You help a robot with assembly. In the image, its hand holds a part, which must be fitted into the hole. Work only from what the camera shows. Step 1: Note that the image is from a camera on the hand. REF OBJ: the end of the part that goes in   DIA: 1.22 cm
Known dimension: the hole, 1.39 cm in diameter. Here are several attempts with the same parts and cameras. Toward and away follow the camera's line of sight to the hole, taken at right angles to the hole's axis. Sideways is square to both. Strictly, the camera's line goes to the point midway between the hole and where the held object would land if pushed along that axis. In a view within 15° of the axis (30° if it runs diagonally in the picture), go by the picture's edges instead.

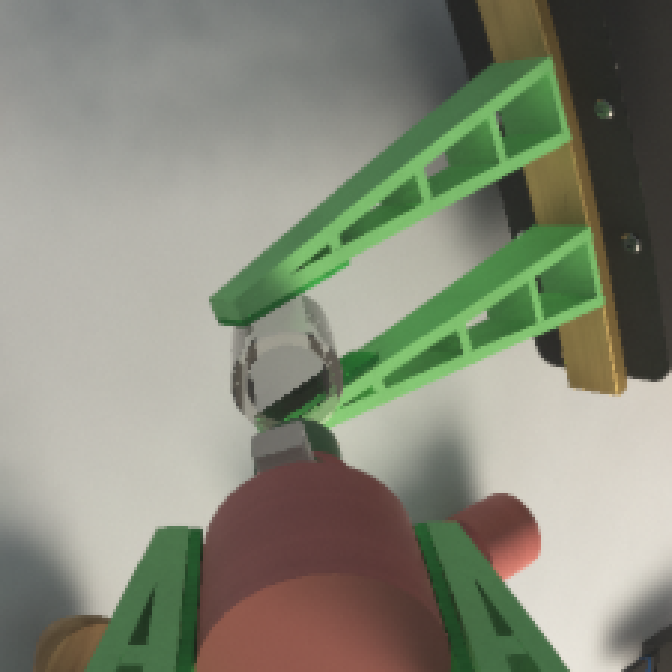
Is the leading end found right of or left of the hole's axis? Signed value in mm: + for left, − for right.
0

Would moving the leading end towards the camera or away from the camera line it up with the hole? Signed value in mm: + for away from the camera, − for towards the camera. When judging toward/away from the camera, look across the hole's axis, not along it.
0

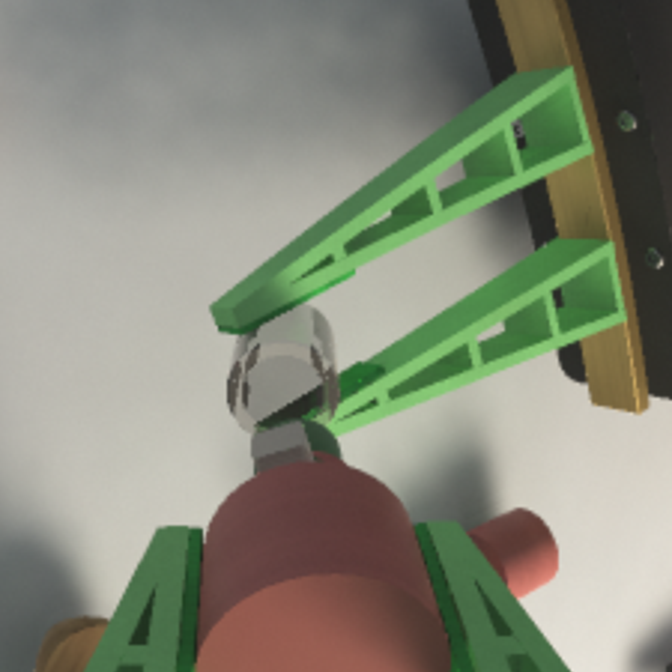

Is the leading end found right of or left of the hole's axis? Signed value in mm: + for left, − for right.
-3

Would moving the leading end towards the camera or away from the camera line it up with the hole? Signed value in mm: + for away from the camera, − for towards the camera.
1

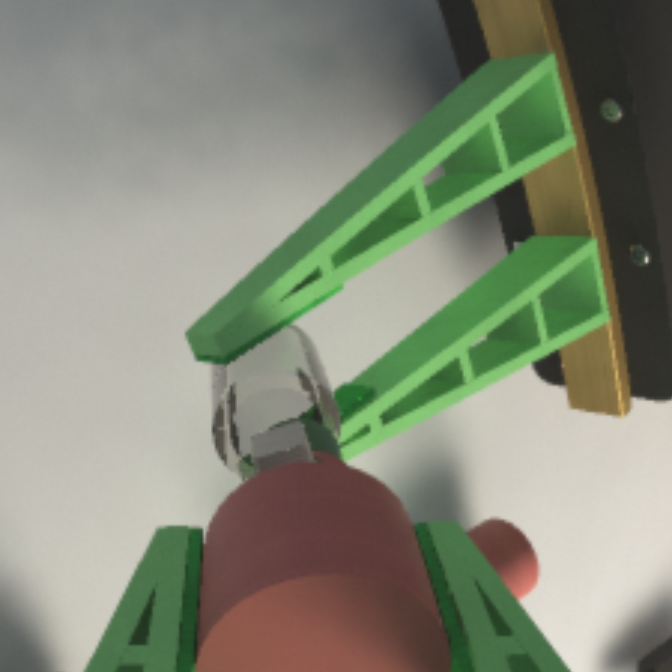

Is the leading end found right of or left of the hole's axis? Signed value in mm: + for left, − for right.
-2

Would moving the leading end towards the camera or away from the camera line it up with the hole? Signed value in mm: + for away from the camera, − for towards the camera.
-1

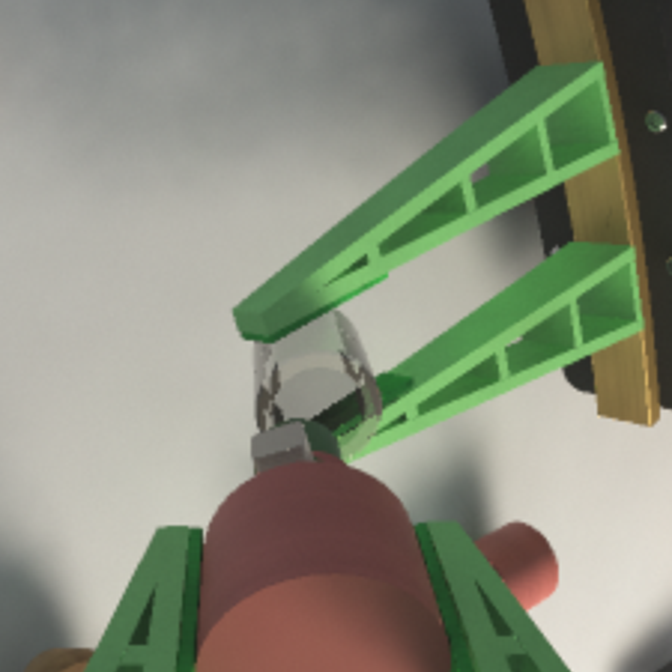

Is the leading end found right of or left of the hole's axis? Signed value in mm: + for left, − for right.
4

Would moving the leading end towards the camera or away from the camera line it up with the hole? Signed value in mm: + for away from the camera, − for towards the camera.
-2

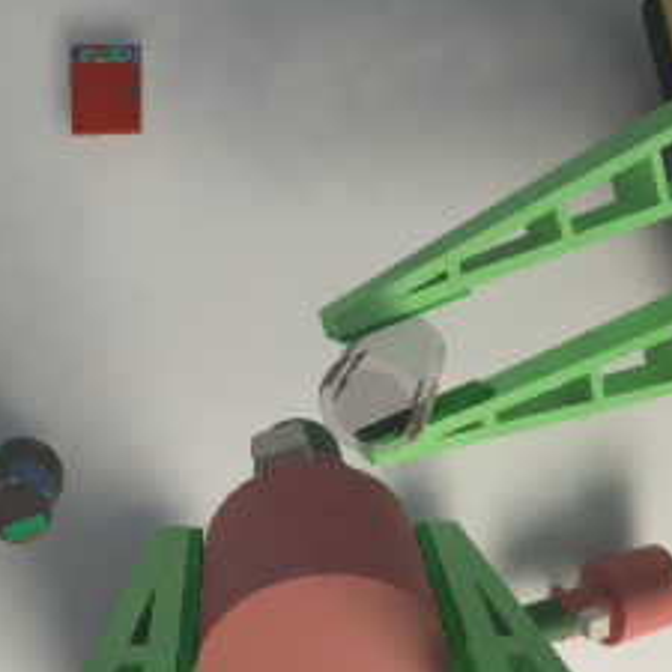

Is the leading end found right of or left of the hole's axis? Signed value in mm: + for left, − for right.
6

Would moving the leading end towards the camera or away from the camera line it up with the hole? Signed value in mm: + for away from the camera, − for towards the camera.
2

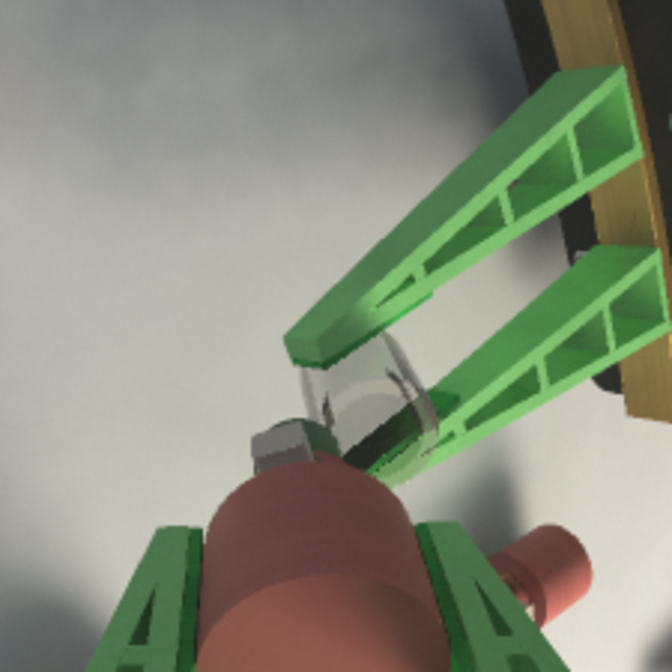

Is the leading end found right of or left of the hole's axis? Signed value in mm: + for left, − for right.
12
